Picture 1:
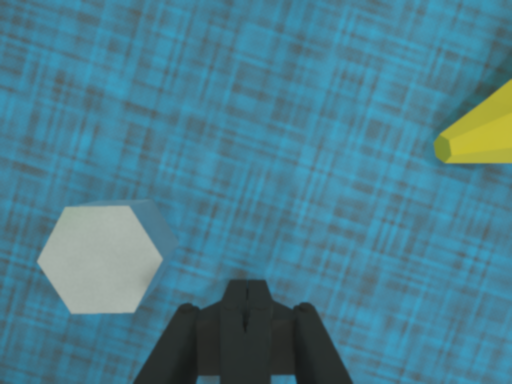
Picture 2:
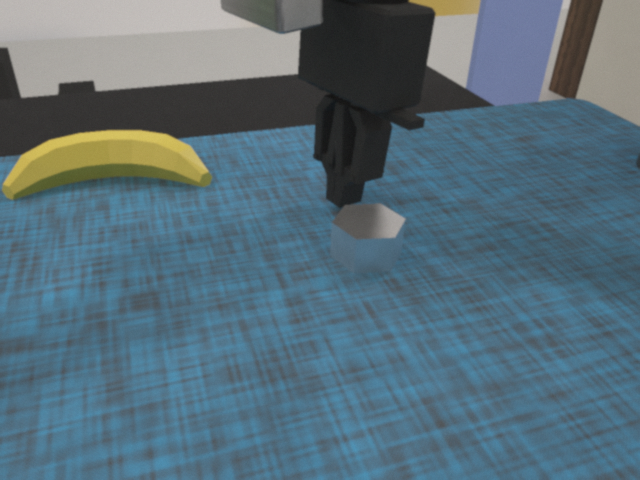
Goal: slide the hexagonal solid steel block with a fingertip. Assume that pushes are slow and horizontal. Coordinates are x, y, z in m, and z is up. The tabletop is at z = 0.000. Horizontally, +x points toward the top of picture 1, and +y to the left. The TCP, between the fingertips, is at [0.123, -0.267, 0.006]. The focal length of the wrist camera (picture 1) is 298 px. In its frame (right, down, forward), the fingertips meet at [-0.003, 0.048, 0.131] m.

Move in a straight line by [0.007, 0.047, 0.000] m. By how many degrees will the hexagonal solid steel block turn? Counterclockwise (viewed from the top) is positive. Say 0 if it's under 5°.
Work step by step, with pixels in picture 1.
The push goes from [248, 301] to [139, 286].
In picture 1, it goes mostly left.
The center of mass is at [115, 251]. Projected to the push's height, it's at [122, 247].
The push's line passes below the center of mass.
Pushing left, below the center of mass, turns it clockwise.
Answer: -43
